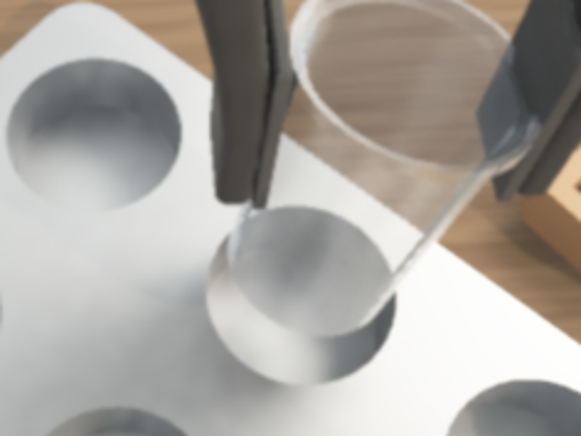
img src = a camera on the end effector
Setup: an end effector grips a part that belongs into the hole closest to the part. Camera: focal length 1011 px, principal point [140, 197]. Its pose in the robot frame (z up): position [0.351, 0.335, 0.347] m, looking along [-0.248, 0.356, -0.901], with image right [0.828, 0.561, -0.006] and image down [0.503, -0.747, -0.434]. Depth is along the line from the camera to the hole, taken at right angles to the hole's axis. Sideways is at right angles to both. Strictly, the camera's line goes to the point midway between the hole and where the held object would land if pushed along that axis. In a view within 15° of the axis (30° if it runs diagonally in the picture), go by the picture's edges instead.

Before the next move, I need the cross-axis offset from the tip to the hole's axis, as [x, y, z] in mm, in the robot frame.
[0.6, 0.6, 0.0]

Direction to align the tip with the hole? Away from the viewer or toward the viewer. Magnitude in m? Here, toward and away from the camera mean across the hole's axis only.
Away, 0.0004 m

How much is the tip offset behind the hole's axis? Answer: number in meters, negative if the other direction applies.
-0.0004
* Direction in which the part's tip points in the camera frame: [-0.18, 0.60, 0.78]

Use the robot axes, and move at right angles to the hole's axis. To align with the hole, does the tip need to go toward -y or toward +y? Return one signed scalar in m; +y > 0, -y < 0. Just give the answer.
0.0006
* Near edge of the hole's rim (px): [268, 377]
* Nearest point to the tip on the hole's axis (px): [312, 263]

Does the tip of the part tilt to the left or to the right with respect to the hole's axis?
Left

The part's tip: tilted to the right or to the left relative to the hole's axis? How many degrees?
Left, 5°

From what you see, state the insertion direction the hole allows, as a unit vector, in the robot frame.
[0.00, 0.00, -1.00]
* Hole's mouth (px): [301, 291]

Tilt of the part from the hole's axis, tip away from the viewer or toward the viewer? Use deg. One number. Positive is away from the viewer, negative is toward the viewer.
-15

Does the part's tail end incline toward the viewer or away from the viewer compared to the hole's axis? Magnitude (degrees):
Away, 15°

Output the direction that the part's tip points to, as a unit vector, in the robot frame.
[-0.04, -0.26, -0.96]
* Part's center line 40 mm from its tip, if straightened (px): [353, 142]
